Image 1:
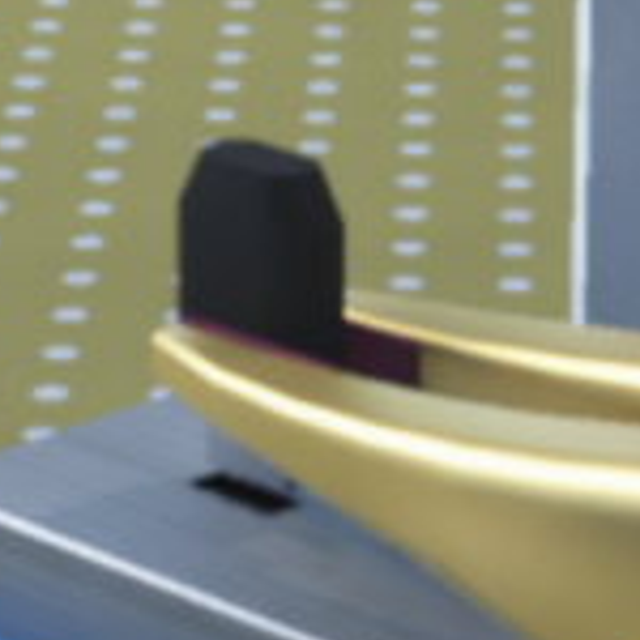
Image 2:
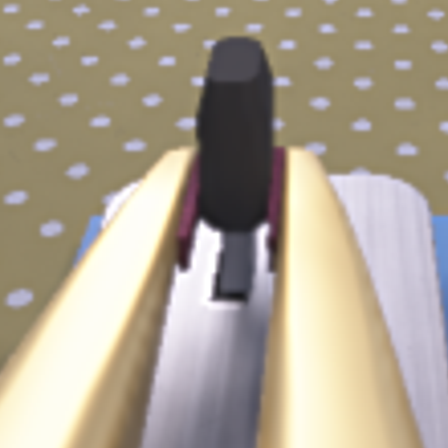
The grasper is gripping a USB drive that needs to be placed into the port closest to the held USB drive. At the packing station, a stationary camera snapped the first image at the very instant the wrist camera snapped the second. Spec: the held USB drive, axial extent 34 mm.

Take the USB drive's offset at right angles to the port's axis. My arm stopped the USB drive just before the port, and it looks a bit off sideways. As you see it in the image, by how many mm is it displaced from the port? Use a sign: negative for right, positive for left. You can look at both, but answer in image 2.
-1.8 mm
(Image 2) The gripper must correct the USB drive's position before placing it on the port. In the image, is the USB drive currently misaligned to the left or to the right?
To the right
